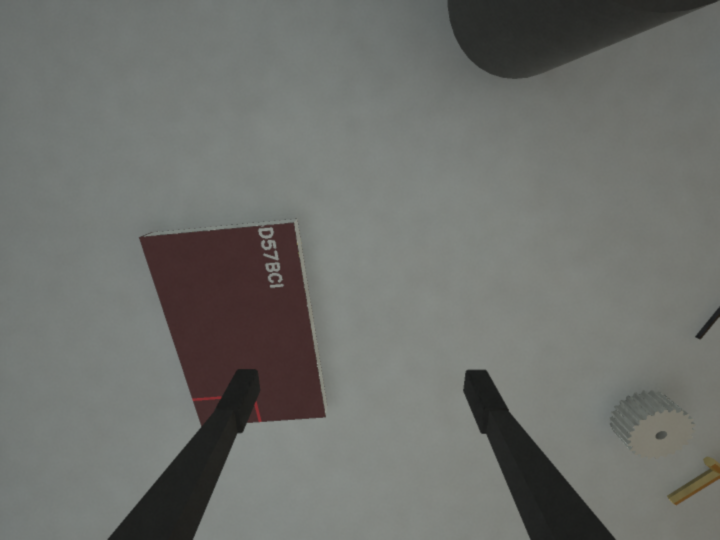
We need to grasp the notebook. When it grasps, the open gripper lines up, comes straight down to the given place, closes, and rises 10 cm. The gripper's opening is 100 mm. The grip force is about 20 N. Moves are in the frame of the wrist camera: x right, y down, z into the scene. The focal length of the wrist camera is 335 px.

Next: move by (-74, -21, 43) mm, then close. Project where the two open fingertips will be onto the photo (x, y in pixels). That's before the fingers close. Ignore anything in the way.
(160, 323) and (321, 323)

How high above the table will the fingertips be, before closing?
7 mm

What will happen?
It's held firmly, and lifts cleanly.

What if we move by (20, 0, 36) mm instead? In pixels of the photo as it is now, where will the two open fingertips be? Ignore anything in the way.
(311, 360) and (479, 360)

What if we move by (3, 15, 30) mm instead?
(279, 389) and (452, 389)

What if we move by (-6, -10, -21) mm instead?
(230, 373) and (464, 374)
